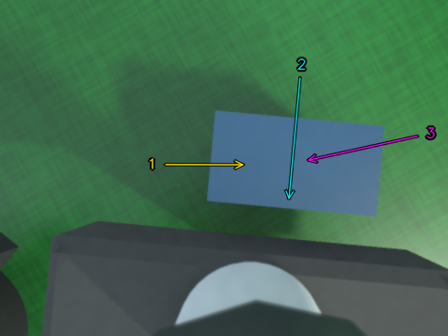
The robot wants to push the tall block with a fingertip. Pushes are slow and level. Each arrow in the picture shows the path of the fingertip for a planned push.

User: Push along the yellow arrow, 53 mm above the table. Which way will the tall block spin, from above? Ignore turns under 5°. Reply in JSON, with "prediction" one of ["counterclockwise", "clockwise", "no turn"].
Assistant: {"prediction": "no turn"}
